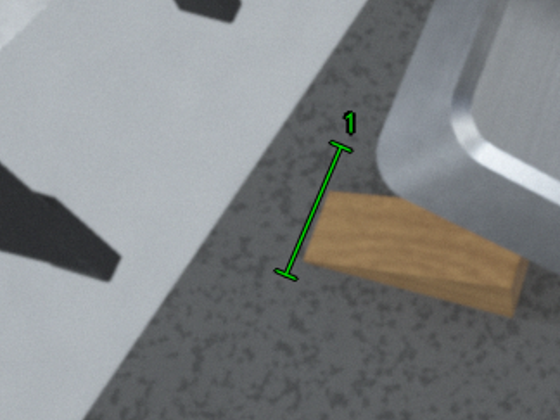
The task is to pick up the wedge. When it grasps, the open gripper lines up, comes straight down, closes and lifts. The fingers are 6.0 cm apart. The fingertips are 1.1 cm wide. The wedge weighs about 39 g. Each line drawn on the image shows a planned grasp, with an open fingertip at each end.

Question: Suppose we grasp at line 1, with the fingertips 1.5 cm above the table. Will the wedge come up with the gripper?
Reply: No
